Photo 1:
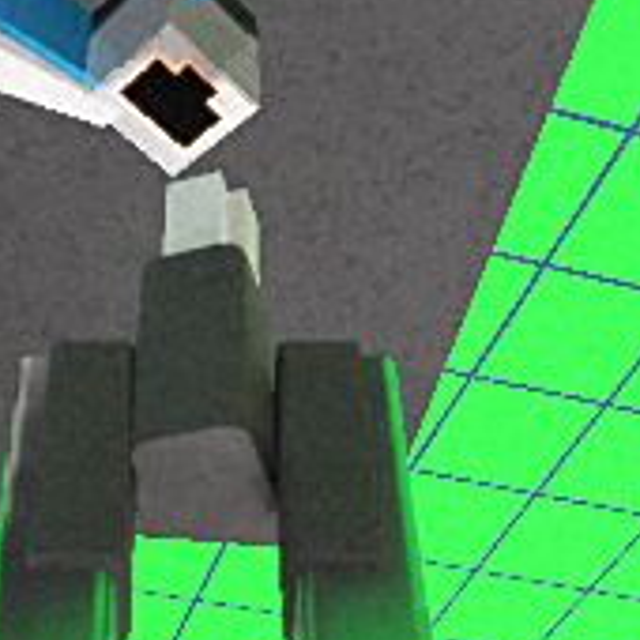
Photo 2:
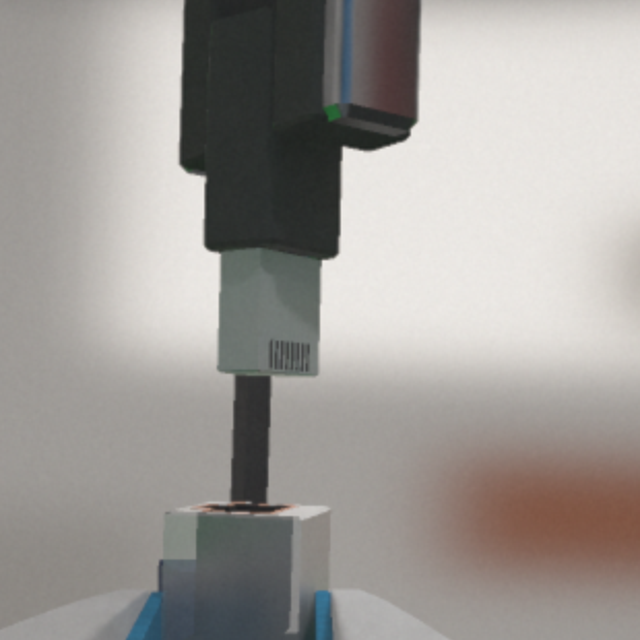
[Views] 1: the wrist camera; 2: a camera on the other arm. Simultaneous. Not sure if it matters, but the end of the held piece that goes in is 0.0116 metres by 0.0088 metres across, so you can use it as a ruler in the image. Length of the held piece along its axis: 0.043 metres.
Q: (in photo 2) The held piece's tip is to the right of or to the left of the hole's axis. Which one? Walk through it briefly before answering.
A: Tip at (268, 374), hole at (251, 508)
Gap along the axis ≈ 16.2 mm
Pushed straight in, it lands at (265, 504)
Its miss has a component of 13.2 px right
Scale that way ≈ 8.26 px/mm
Offset = 13.2 / 8.26 = 1.6 mm
So: right

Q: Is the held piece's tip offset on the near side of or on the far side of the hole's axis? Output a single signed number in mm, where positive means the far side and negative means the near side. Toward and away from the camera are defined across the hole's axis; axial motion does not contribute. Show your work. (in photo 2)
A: Photo 2: tip at (268, 374), hole at (251, 508)
Photo 1: tip at (207, 214), hole at (171, 105)
Let g be the gap along the axis, d the offset away from photo 2's camera, and s the offset to the right in photo 2
s ≈ 1.6 mm
In photo 2 it looks 16.7 mm out along the axis: 1.0 g + 0.08 d = 16.7
In photo 1 it looks 5.0 mm across the axis (right is positive): 0.88 d - 0.47 s = 5.0
Solving: g = 16.2 mm, d = 6.5 mm
So: 6.5

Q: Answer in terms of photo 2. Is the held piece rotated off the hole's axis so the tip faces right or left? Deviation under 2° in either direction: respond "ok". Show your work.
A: Tip at (268, 374)
30 mm back along its center line: (275, 134)
If it were straight, that would be at (275, 134)
The difference has a component of 0.0 px right
At about 8.04 px/mm, that's 0.0 / 8.04 = 0.0 mm
Its back end leans asin(0.0 / 30) = 0° that way
So: ok

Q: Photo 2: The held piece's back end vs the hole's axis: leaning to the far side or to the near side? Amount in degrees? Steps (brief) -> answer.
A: Tip at (268, 374)
30 mm back along its center line: (275, 134)
If it were straight, that would be at (275, 134)
The difference has a component of 0.0 px to the far side
At about 2.03 px/mm, that's 0.0 / 2.03 = 0.0 mm
Its back end leans asin(0.0 / 30) = 0° that way
So: 0°

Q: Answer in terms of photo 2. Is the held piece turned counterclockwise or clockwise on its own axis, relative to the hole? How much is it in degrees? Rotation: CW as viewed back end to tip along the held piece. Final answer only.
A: 27° clockwise

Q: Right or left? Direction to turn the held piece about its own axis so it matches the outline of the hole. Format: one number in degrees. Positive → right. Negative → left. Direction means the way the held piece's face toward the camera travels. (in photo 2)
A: 27
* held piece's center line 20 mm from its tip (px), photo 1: (206, 325)
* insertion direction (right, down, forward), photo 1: [0.01, -0.73, 0.68]
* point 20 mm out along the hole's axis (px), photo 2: (256, 339)
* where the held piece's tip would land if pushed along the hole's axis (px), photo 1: (208, 137)

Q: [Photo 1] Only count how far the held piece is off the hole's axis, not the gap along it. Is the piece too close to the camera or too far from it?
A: Too far
